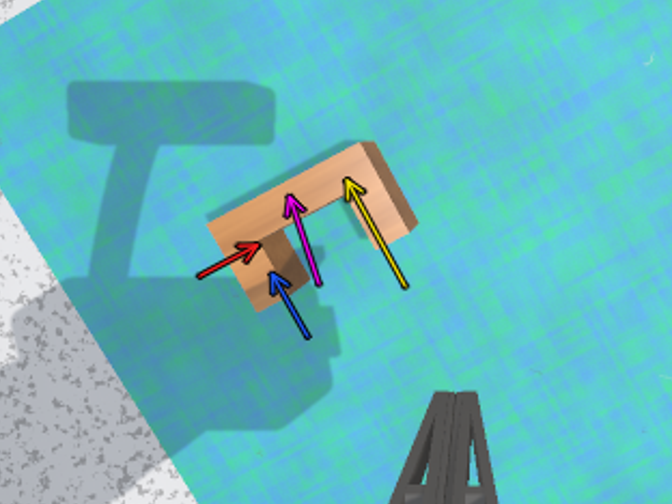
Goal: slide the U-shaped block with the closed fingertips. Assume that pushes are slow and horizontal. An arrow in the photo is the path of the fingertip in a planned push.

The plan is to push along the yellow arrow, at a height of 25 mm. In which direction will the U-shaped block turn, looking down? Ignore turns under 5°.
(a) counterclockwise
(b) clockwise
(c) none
a
